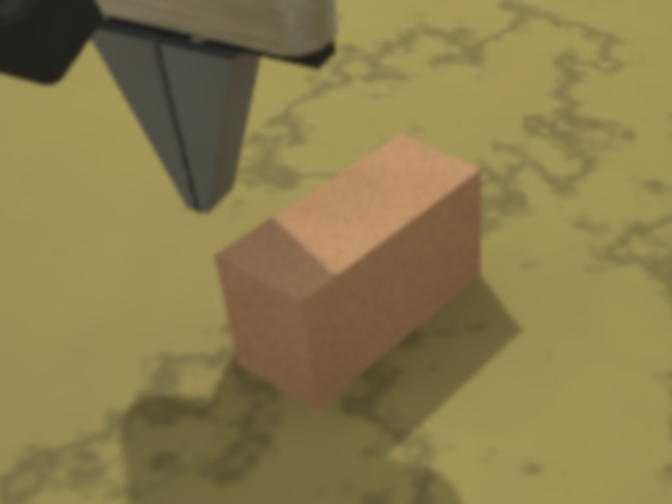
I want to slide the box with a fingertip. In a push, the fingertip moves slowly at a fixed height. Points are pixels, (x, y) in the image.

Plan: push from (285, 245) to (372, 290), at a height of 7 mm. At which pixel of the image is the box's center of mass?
(360, 265)

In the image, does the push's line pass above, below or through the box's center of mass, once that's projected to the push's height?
Above it

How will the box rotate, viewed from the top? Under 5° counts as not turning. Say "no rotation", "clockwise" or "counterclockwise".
clockwise
